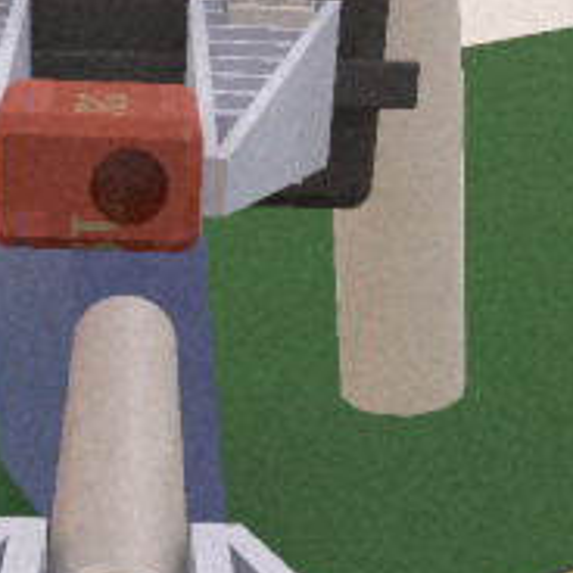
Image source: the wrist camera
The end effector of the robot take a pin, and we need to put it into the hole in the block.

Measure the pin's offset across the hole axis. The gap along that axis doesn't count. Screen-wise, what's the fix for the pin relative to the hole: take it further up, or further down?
Take it further up on the screen.
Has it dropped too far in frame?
Yes
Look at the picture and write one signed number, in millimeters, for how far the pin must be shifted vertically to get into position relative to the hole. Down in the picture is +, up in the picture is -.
-1.9 mm
